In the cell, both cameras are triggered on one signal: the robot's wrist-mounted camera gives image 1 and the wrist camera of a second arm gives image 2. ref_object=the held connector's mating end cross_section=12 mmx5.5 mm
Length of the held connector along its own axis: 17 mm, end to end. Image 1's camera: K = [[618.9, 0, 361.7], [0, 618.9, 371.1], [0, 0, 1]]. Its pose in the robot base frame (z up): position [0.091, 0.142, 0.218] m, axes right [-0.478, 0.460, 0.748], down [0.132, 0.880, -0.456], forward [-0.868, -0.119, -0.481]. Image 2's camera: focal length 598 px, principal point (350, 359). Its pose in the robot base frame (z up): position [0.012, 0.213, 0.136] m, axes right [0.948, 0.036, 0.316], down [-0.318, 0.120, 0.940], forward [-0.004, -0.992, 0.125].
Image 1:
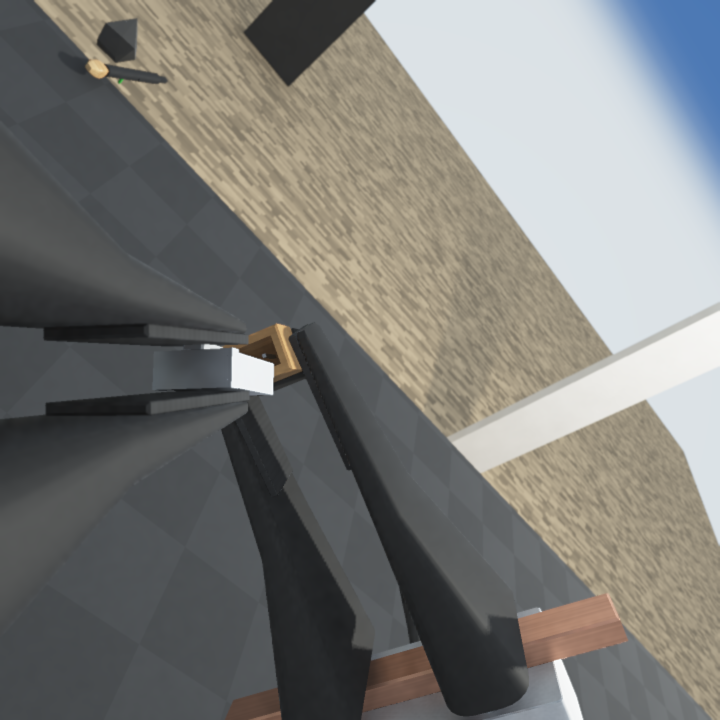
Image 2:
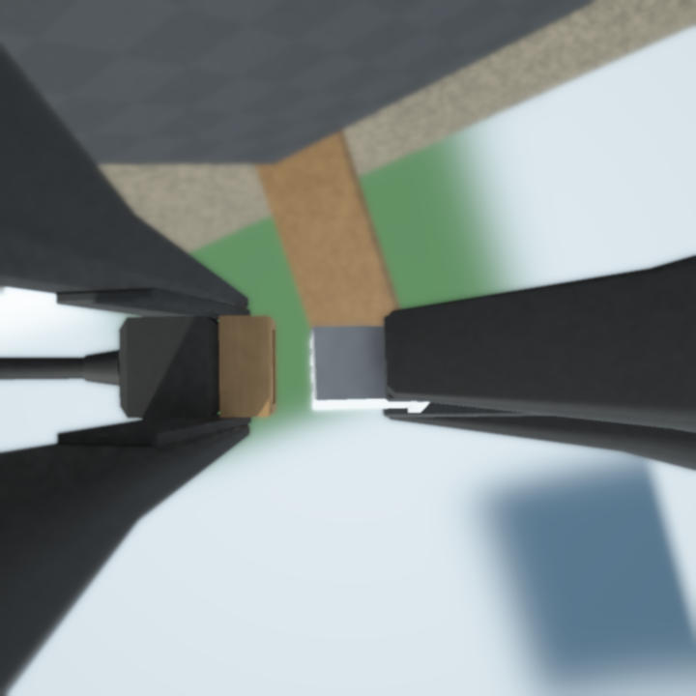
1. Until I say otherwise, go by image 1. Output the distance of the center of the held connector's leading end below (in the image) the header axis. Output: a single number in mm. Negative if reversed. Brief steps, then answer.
Leading end at (242, 380), header at (247, 361)
Gap along the axis ≈ 6.3 mm
Pushed straight in, it lands at (256, 380)
Its miss has a component of 19.1 px toward the bottom of the picture
Scale that way ≈ 5.25 px/mm
Offset = 19.1 / 5.25 = 3.6 mm
So: 3.6
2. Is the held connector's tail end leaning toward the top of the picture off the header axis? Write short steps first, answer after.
Leading end at (242, 380)
10 mm back along its center line: (215, 374)
If it were straight, that would be at (218, 380)
The difference has a component of 5.9 px toward the top of the picture
At about 6.08 px/mm, that's 5.9 / 6.08 = 1.0 mm
Its tail end leans asin(1.0 / 10) = 6° that way, so its leading end points toward the bottom of the picture
So: Yes
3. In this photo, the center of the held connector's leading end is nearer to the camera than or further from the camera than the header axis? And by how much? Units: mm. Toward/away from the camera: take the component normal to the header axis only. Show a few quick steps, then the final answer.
Image 1: leading end at (242, 380), header at (247, 361)
Image 2: leading end at (311, 368), header at (274, 366)
Let g be the gap along the axis, d the offset away from image 1's camera, and s the offset downward in image 1
s ≈ 3.6 mm
In image 1 it looks 0.5 mm out along the axis: 0.4 g + 0.92 d - 0.03 s = 0.5
In image 2 it looks 5.9 mm out along the axis: 1.0 g + 0.04 d - 0.08 s = 5.9
Solving: g = 6.3 mm, d = -2.1 mm
So: Nearer, 2.1 mm
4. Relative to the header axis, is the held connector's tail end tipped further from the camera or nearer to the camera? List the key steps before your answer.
If it were straight, the held connector would be seen about 24° from end-on
It's seen about 27° from end-on
Its tail end leans 27 - 24 = 3° further from the camera, so its leading end points nearer to the camera
So: Further
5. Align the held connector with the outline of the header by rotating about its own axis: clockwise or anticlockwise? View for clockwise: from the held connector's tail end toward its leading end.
Anticlockwise
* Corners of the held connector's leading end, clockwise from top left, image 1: (213, 366), (274, 364), (273, 394), (212, 396)
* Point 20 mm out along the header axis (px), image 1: (196, 357)
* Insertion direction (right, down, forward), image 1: [0.22, 0.02, 0.97]
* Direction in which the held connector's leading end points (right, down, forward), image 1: [0.26, 0.11, 0.96]
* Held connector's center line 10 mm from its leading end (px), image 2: (374, 367)
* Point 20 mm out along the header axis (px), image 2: (396, 364)
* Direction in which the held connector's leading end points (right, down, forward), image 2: [-0.99, 0.01, -0.14]
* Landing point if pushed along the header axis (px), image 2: (271, 368)
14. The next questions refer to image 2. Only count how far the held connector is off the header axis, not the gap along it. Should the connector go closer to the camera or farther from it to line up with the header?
Farther
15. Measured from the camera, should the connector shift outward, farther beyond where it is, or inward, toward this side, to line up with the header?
Outward
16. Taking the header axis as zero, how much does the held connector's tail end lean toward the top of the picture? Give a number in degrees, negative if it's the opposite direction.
0
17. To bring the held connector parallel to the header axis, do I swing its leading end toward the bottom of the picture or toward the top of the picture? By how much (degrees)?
0°
